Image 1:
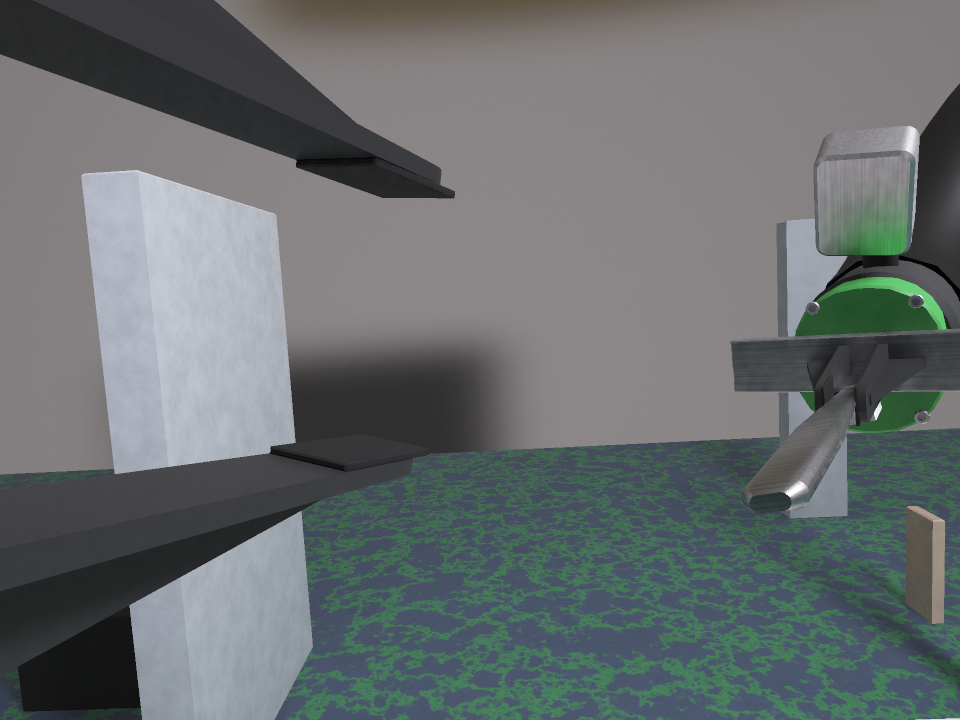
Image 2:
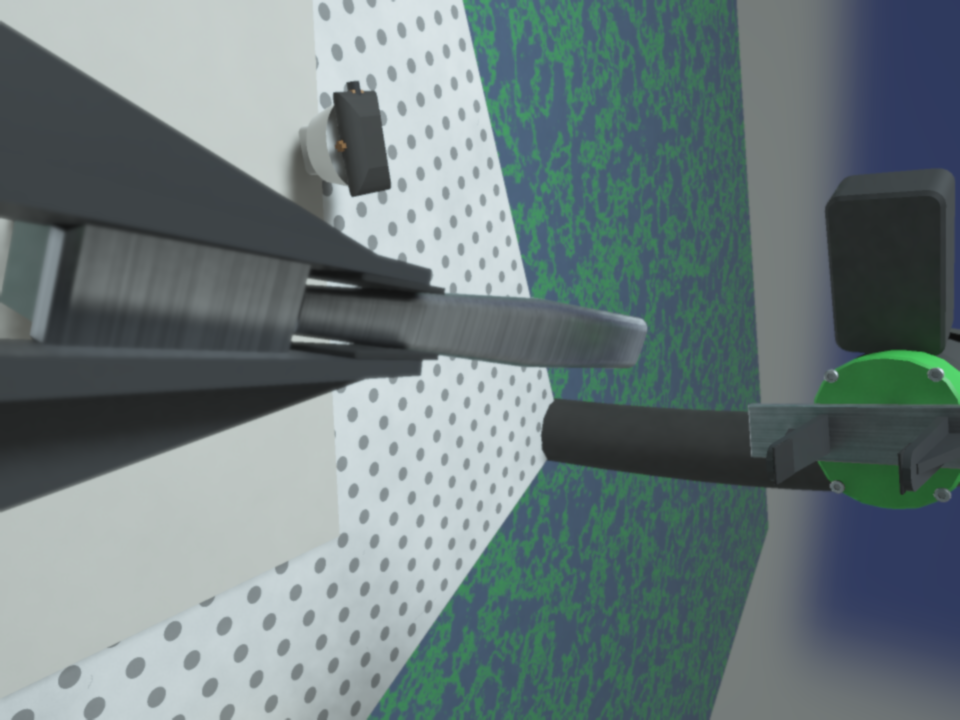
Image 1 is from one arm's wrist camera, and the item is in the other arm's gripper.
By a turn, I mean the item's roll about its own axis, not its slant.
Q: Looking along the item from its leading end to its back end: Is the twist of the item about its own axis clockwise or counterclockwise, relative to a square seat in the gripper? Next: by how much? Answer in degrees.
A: 13° counterclockwise
